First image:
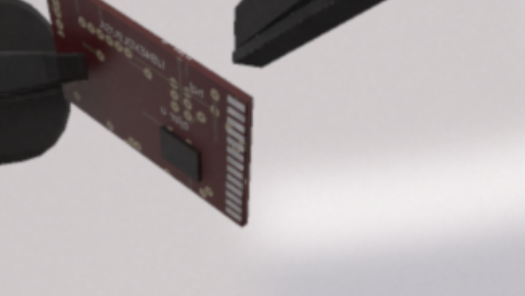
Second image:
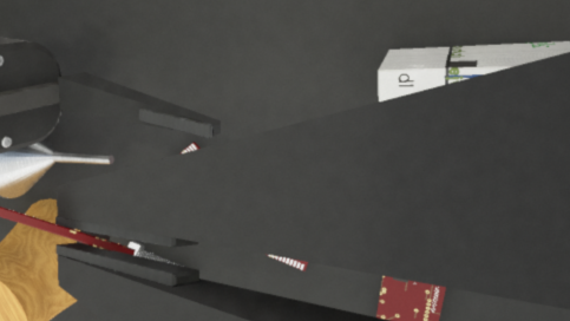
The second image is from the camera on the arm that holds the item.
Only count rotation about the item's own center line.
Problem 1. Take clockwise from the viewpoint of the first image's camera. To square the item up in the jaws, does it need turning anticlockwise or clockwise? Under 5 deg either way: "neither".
clockwise

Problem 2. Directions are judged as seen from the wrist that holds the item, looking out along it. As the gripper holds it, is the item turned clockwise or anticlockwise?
clockwise

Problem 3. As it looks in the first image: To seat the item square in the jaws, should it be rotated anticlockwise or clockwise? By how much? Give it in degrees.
18 deg clockwise

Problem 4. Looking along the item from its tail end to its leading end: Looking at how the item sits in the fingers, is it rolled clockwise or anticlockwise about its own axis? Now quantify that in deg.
18 deg clockwise
